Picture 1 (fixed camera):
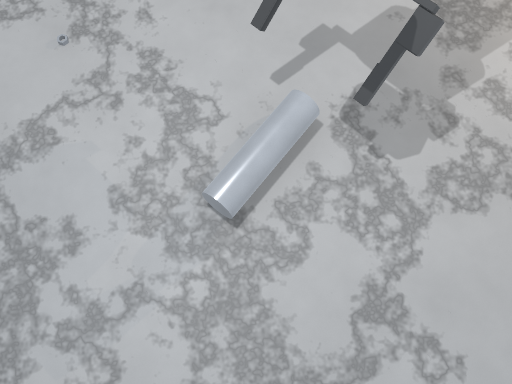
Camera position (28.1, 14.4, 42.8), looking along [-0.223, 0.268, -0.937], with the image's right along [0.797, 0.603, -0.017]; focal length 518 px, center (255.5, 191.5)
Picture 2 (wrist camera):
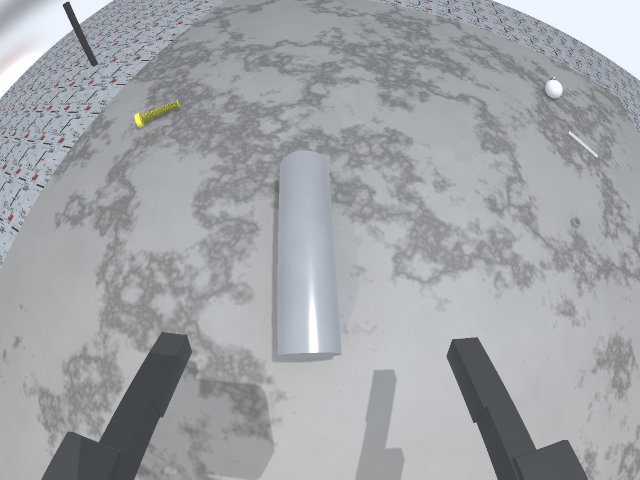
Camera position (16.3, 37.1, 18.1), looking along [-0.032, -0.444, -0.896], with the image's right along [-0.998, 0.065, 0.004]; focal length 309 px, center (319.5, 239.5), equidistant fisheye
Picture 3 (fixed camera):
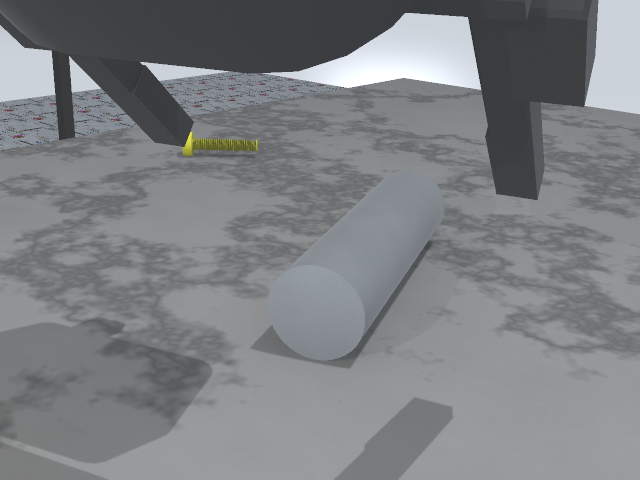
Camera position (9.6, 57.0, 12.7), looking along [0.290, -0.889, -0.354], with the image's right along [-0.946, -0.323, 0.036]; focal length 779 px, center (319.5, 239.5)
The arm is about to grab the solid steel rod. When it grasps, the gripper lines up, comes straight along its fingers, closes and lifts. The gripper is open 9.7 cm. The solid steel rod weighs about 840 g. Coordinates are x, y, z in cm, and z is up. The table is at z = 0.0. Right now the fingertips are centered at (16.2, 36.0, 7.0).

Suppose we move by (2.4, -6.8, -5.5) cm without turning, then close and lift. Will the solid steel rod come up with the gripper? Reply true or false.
true

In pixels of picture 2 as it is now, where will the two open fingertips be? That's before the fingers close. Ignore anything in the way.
(196, 245) and (353, 248)

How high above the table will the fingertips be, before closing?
1.5 cm

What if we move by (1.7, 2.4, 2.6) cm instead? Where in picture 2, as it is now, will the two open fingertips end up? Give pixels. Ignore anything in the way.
(111, 401) and (441, 425)

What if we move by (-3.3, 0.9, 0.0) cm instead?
(277, 367) and (521, 353)

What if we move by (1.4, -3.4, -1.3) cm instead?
(177, 272) and (392, 277)

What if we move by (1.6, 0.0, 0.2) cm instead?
(150, 340) and (410, 353)

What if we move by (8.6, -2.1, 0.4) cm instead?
(43, 287) and (214, 308)

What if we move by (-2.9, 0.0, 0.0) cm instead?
(265, 343) and (510, 335)
